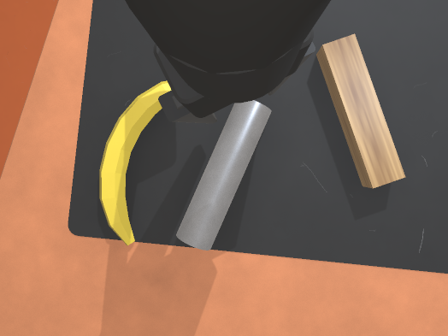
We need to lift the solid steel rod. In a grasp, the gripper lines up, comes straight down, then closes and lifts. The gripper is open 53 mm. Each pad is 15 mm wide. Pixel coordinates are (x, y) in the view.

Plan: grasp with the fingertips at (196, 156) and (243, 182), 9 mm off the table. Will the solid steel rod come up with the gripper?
Yes.
